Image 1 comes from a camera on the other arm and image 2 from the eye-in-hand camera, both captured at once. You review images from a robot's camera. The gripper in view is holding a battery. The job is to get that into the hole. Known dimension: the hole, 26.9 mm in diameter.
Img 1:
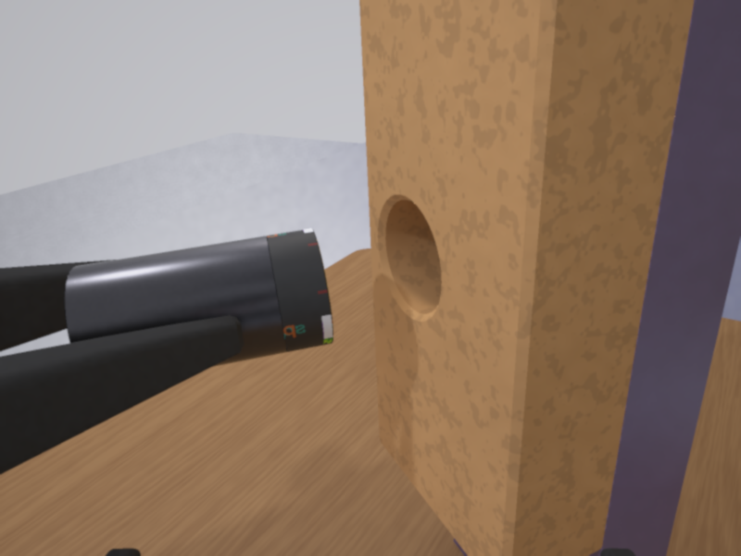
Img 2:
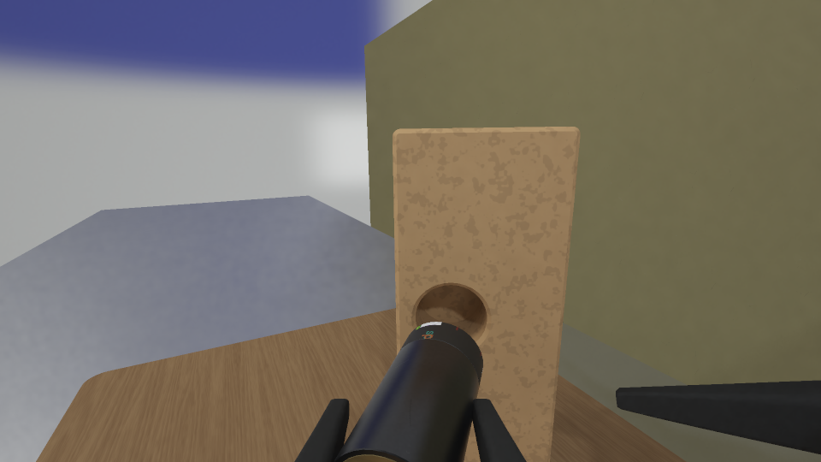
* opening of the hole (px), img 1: (406, 258)
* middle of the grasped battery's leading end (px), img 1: (322, 285)
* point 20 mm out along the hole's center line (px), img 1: (326, 277)
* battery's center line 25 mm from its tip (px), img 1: (208, 306)
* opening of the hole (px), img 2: (451, 320)
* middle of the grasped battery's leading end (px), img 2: (442, 357)
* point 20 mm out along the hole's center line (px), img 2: (452, 349)
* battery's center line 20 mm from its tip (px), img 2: (426, 400)
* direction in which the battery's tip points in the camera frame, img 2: [0.31, -0.26, 0.91]
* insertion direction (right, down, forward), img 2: [0.09, -0.23, 0.97]
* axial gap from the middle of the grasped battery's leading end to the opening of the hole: 19.8 mm
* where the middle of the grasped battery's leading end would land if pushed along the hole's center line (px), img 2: (442, 327)
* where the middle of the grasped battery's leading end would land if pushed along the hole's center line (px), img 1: (400, 267)

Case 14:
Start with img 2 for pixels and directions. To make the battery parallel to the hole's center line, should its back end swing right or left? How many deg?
13° right

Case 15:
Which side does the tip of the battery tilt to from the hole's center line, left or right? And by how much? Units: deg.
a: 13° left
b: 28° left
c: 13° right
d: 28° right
c

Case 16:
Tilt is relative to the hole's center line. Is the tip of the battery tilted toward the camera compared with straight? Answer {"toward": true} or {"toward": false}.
{"toward": true}

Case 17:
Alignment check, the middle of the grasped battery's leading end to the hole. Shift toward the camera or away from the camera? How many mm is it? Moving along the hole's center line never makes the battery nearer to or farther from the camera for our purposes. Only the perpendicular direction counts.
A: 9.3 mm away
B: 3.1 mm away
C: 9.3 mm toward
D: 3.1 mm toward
D

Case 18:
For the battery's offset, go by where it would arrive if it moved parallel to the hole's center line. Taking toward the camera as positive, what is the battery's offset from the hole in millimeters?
-3.1 mm

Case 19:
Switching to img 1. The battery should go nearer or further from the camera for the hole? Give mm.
Nearer, 4.1 mm.

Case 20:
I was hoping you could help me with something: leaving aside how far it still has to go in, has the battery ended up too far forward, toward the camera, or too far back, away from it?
back
